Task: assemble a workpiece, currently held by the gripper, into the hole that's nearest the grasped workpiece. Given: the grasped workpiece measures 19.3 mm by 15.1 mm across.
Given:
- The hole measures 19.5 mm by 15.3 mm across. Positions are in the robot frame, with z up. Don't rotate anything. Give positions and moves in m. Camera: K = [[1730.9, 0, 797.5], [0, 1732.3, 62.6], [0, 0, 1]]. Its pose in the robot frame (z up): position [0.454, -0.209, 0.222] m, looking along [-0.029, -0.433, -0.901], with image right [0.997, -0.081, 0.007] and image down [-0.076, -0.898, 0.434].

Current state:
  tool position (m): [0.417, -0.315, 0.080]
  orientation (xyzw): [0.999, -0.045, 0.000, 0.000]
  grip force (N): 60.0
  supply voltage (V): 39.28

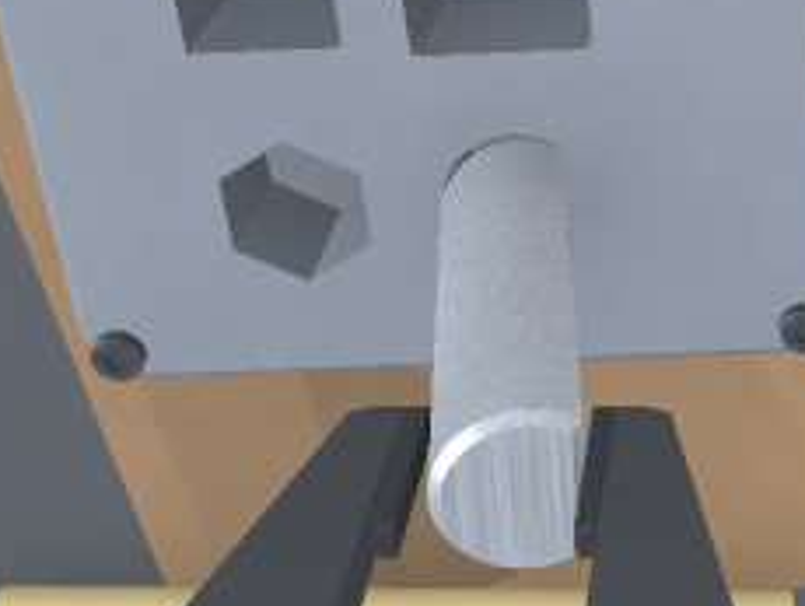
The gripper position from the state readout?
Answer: [0.417, -0.315, 0.080]
